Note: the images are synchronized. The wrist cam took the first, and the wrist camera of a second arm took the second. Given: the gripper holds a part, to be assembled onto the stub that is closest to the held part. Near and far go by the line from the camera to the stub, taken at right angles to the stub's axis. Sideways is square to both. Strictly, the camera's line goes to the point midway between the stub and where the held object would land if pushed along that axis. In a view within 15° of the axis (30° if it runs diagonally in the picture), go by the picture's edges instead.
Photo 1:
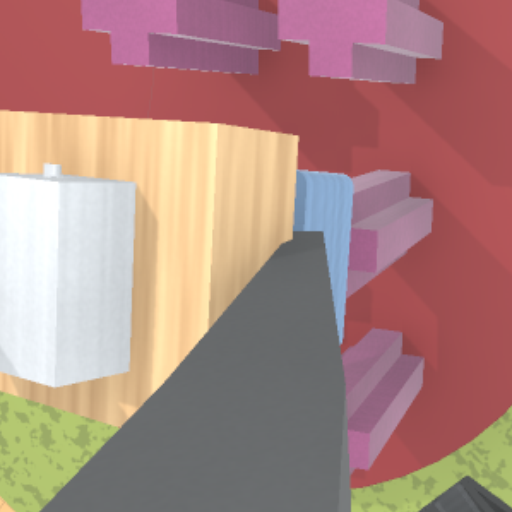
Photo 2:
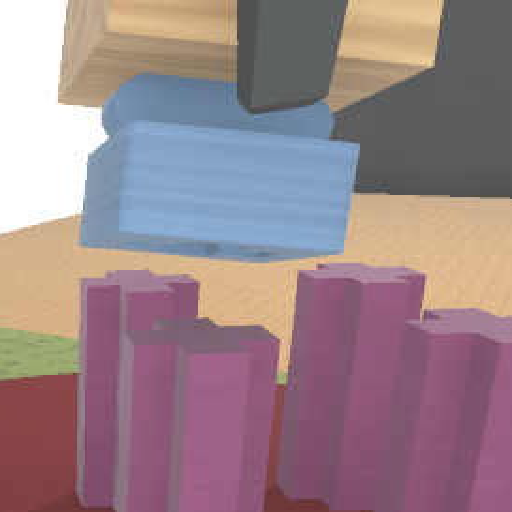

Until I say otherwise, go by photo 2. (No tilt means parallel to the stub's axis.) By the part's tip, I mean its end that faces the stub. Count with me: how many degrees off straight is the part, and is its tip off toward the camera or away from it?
13.7 degrees, toward the camera.
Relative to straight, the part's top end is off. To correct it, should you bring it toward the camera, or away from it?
toward
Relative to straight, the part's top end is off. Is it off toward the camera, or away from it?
away
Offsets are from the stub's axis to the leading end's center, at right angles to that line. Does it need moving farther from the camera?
No.
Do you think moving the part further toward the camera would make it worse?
No
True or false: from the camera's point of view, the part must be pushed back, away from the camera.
False
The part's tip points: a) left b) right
a
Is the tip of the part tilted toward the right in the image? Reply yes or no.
no
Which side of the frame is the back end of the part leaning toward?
Right
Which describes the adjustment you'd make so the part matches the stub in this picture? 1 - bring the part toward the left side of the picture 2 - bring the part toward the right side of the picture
2
